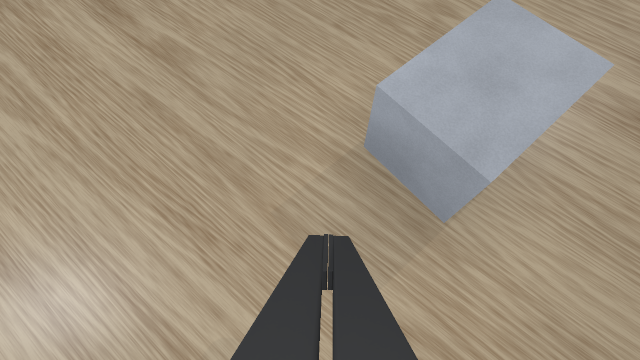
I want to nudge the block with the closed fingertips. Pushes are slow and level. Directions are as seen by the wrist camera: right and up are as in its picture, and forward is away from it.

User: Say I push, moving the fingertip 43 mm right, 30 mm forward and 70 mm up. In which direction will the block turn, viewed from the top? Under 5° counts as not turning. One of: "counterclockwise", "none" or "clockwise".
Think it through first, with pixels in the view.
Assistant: The push goes from (328, 242) to (423, 72).
In the view, it goes mostly up.
The center of mass is at (471, 111). Projected to the push's height, it's at (484, 92).
The push's line passes left of the center of mass.
Pushing up, left of the center of mass, turns it clockwise.
Answer: clockwise

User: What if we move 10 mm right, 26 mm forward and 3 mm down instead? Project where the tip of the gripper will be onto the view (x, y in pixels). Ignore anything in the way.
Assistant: (350, 238)

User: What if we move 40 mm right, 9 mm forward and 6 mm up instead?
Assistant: (433, 222)

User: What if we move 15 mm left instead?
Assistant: (286, 242)

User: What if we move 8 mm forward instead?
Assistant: (328, 239)

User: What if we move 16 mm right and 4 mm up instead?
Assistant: (373, 230)

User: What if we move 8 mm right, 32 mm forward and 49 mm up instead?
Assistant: (343, 120)

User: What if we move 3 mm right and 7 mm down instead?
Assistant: (336, 262)
